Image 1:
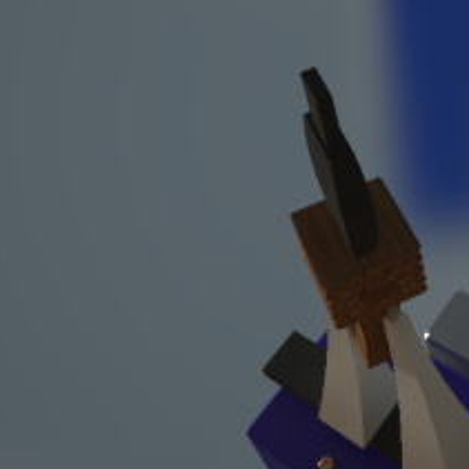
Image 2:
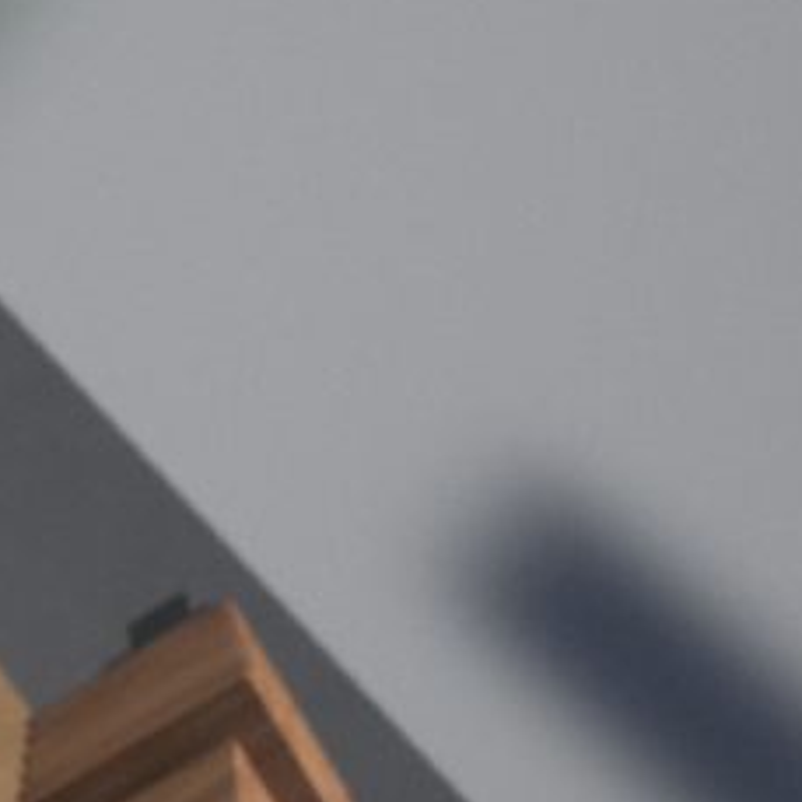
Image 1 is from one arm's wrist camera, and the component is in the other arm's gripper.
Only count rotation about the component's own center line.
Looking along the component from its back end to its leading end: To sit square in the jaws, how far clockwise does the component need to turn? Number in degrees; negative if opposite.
31
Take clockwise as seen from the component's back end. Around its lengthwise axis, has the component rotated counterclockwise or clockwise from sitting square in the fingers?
Counterclockwise
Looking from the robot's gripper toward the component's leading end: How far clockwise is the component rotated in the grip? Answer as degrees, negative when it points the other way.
-31
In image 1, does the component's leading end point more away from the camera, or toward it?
Toward
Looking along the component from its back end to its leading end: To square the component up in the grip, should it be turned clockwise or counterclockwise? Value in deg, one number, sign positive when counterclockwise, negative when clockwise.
-31
